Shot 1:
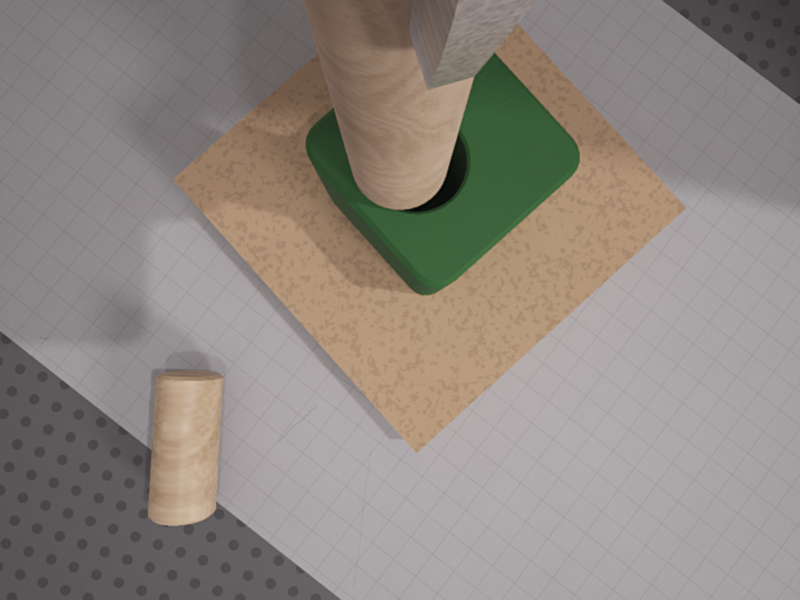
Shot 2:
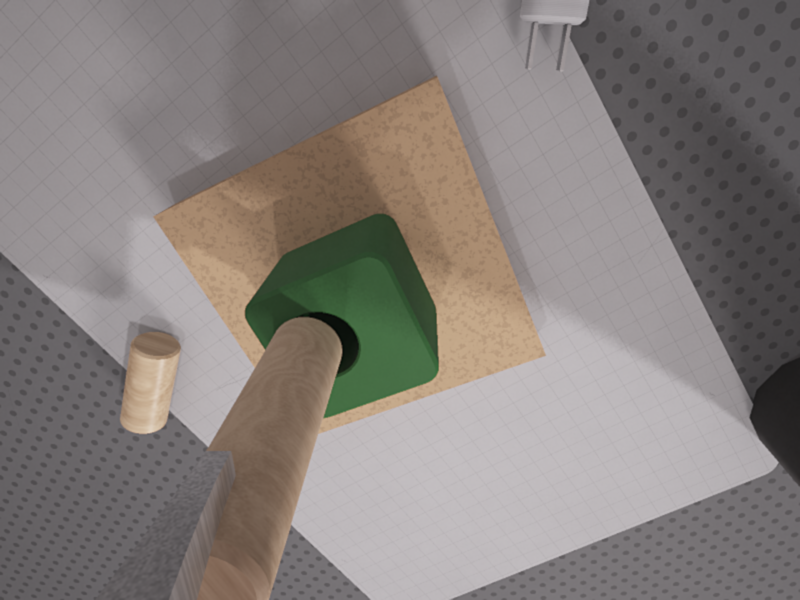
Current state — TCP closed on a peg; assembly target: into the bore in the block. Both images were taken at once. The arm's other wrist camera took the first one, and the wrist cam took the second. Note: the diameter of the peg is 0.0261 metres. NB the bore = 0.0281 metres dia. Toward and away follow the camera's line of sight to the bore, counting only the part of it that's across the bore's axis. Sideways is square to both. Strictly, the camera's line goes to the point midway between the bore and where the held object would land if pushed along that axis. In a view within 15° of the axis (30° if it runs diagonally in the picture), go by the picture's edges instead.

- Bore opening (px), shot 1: (416, 160)
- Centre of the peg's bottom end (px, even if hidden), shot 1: (399, 164)
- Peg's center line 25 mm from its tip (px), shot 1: (399, 127)
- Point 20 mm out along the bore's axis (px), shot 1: (420, 134)
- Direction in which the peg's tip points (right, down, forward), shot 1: [0.00, 0.07, 1.00]
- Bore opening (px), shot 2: (321, 346)
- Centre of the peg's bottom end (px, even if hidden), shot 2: (308, 346)
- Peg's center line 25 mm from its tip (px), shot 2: (292, 382)
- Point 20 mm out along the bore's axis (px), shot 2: (310, 376)
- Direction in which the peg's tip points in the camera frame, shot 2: [0.04, -0.40, 0.92]
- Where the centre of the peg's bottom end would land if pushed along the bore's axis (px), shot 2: (308, 345)
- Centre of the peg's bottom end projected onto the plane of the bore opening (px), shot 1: (399, 165)

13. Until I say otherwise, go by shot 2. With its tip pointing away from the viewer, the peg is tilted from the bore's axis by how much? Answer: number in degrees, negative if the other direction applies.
2

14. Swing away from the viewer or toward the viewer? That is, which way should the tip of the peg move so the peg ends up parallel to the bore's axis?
Toward

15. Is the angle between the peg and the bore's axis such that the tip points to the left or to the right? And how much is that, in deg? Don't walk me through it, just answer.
1 degree right

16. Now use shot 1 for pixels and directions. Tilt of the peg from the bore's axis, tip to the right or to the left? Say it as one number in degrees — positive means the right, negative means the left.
1

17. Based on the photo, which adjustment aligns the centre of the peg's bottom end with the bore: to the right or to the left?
Right

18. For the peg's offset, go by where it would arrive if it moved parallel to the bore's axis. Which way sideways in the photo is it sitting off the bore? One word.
left
